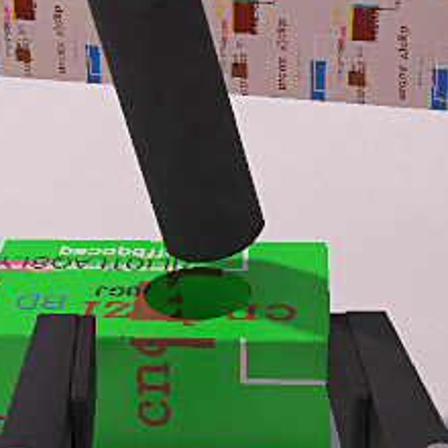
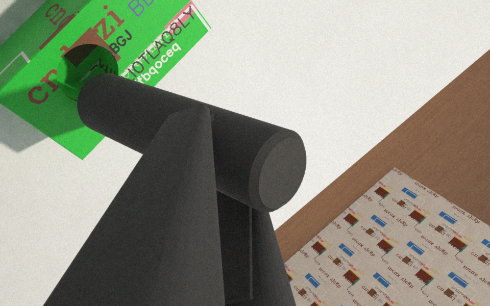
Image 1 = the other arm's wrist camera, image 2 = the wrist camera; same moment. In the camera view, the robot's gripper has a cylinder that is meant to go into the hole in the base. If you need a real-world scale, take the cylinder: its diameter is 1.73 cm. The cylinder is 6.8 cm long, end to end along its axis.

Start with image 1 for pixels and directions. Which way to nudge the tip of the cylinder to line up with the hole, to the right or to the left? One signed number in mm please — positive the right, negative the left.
-3
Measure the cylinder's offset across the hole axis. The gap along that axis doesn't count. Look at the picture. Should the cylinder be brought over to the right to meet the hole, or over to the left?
left
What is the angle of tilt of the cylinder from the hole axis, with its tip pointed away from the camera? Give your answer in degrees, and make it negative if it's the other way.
-1.6
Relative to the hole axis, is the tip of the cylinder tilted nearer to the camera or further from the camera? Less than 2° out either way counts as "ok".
ok
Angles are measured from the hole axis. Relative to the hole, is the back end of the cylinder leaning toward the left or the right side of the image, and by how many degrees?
Toward the left side, 14.0 degrees
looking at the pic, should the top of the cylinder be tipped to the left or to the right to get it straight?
right
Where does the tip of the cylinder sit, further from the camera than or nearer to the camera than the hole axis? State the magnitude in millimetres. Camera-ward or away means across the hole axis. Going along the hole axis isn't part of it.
6 mm further
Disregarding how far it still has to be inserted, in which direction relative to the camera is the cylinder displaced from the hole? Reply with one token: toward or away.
away
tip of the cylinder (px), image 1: (216, 241)
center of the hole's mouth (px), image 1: (197, 292)
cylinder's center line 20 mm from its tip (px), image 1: (184, 134)
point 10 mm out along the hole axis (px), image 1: (195, 238)
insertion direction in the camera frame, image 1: [0.03, 0.93, 0.36]
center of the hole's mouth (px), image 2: (88, 74)
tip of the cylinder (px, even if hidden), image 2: (102, 101)
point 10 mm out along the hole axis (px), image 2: (100, 86)
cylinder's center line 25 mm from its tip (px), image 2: (153, 122)
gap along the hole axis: 7 mm
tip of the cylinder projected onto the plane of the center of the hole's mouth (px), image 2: (95, 93)
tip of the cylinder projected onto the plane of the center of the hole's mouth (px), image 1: (217, 276)
